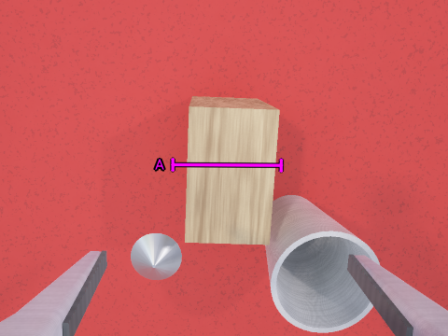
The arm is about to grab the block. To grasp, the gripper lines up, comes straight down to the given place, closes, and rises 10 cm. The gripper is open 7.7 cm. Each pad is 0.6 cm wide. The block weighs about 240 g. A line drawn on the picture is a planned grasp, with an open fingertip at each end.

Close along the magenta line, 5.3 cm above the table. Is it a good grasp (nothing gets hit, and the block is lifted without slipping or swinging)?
Yes
